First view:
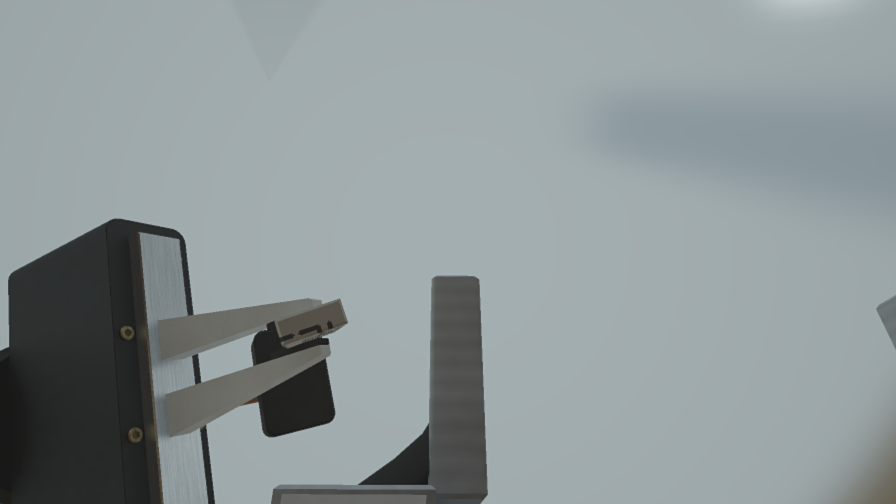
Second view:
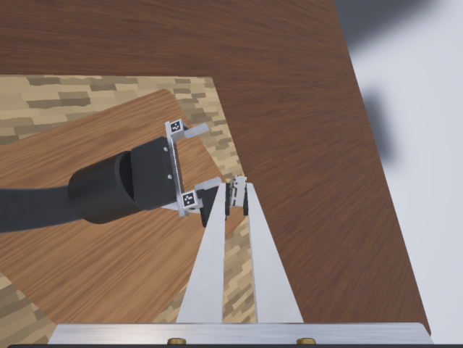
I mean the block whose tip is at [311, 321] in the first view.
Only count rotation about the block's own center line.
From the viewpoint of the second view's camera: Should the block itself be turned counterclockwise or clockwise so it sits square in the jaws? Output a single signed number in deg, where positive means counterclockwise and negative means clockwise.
8
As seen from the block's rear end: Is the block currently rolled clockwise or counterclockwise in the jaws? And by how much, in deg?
clockwise, 8°
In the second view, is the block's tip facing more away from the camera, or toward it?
away
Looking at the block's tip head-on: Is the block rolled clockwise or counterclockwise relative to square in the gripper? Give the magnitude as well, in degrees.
counterclockwise, 8°
